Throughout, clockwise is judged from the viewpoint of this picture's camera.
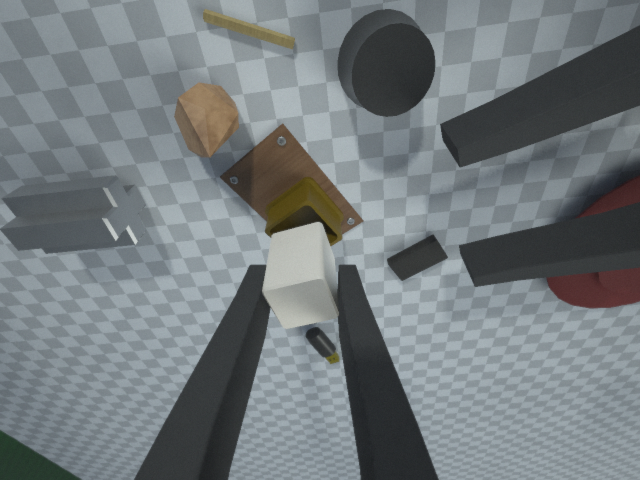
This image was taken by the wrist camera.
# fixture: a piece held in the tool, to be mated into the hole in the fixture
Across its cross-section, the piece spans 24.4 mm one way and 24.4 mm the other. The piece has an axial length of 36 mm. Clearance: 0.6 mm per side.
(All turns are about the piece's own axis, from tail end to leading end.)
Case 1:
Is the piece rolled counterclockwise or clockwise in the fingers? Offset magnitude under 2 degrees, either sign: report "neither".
Counterclockwise

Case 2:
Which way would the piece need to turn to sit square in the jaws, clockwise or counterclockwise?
Clockwise
